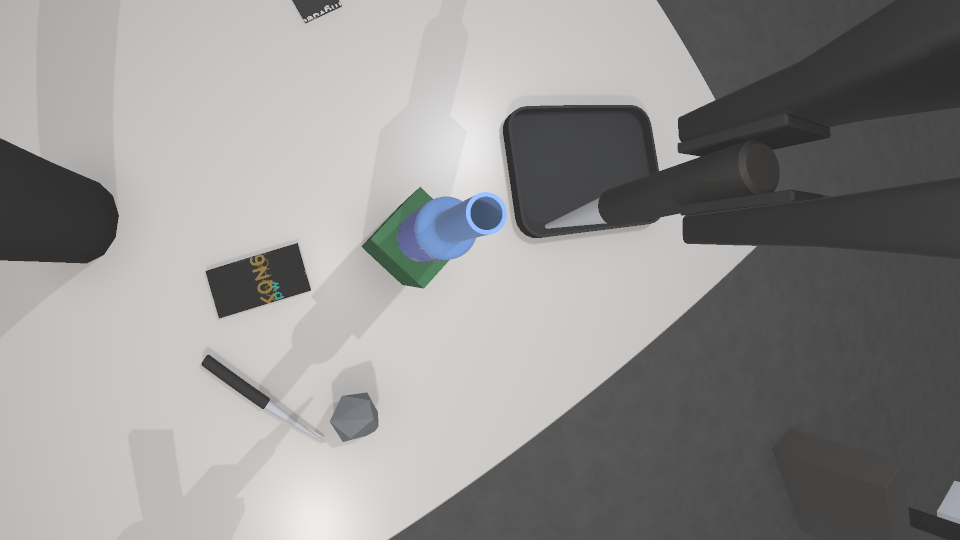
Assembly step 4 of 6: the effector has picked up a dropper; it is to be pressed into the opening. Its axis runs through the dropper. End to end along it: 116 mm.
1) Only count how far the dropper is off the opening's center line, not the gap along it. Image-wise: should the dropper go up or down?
Up

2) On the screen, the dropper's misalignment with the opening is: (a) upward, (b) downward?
(b) downward

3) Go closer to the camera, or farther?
Closer.

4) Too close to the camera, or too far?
Too far.

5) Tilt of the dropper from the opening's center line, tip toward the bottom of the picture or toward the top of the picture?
Down

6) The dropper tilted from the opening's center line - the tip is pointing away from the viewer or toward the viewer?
Away
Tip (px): [546, 226]
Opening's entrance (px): [486, 213]
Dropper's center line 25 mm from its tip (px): [572, 219]
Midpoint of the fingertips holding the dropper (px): [702, 182]
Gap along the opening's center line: 1.3 mm
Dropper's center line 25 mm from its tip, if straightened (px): [576, 220]
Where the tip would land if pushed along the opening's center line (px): [545, 226]
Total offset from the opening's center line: 23.8 mm
